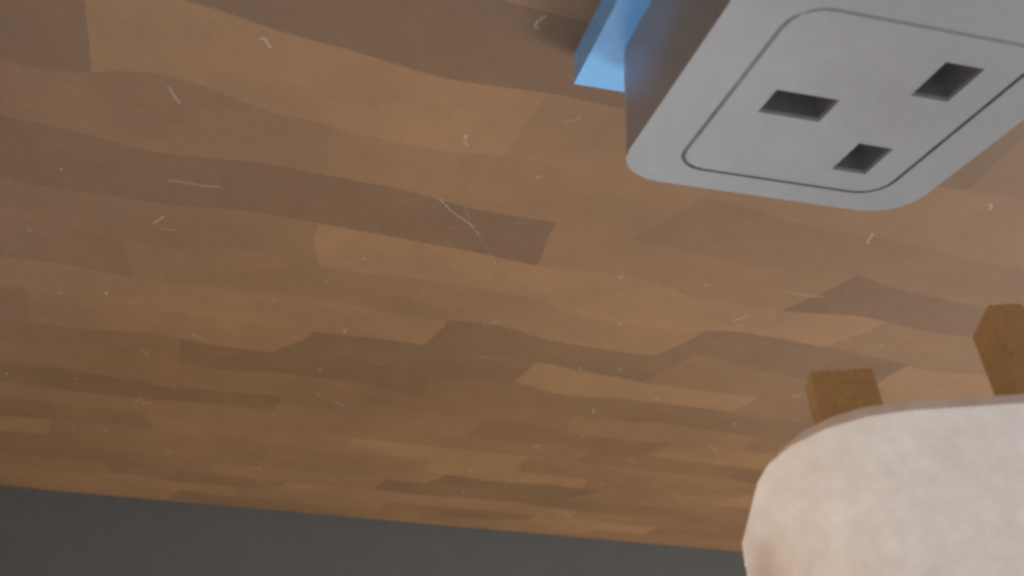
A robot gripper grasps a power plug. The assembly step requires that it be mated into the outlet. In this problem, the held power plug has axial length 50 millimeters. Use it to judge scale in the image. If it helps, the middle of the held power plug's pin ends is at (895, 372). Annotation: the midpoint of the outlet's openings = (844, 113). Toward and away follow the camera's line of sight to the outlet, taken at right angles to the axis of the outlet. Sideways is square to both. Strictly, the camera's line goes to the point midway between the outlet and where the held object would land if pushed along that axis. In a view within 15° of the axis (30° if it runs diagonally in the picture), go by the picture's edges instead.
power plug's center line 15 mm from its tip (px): (928, 476)
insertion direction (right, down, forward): [0.02, -0.92, 0.39]
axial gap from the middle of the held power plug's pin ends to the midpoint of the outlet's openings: 41.0 mm
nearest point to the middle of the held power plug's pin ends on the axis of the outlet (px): (876, 377)
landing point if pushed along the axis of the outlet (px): (861, 104)
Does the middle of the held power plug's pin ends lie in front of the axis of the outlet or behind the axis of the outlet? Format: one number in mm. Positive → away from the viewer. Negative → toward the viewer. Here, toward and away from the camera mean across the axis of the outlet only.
-1.7
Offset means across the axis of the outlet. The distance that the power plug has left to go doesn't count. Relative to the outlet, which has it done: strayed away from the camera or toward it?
toward
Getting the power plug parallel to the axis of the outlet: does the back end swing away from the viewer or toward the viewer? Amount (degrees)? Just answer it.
12.8° away
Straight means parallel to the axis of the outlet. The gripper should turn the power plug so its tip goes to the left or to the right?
So the tip goes to the right.
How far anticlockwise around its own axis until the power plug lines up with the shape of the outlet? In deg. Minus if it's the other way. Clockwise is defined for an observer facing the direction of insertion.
-17.7
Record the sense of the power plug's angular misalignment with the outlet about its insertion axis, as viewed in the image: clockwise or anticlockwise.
anticlockwise
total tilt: 15.2°
